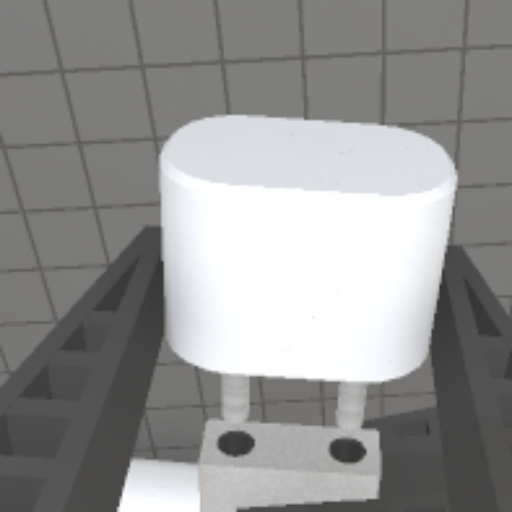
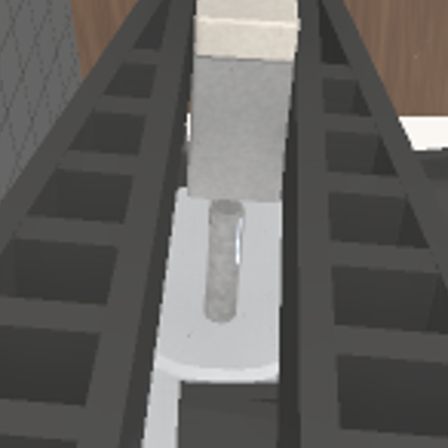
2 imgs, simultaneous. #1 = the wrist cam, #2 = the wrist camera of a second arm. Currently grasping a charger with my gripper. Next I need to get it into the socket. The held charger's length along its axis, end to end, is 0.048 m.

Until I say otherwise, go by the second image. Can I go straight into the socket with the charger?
Yes. It's lined up and straight, so slide it straight in.
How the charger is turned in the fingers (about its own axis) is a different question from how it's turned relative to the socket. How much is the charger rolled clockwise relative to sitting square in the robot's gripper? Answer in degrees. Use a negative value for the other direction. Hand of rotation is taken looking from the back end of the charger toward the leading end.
0
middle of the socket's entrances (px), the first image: [291, 446]
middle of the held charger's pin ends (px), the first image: [292, 420]
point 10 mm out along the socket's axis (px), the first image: [294, 401]
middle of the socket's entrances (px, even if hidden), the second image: [234, 129]
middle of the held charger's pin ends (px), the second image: [229, 162]
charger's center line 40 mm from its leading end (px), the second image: [213, 376]
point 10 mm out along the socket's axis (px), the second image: [230, 190]
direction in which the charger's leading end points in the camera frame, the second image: [0.06, -0.88, -0.47]
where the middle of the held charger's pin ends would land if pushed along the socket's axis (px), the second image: [231, 128]
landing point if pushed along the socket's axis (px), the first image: [290, 445]
